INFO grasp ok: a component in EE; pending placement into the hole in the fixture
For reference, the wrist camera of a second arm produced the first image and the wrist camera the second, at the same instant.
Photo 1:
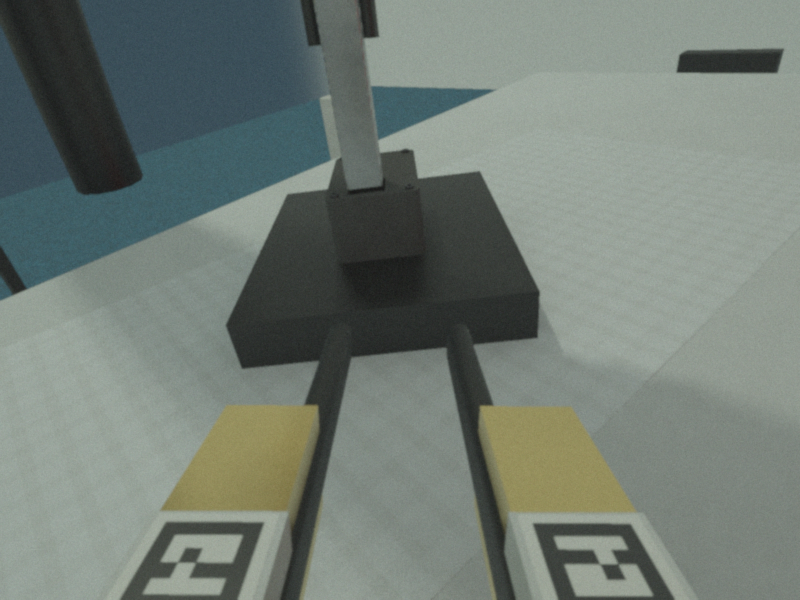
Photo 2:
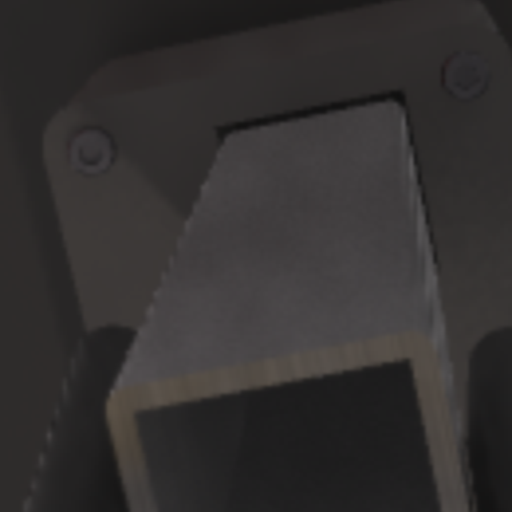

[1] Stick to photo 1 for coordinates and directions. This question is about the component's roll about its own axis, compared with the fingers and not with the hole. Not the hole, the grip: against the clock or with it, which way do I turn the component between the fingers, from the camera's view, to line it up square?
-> with

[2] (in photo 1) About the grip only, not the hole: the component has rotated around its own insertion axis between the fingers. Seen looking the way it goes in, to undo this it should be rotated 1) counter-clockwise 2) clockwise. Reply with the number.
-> 2

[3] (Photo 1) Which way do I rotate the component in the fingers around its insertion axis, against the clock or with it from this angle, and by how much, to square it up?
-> With the clock, 12°
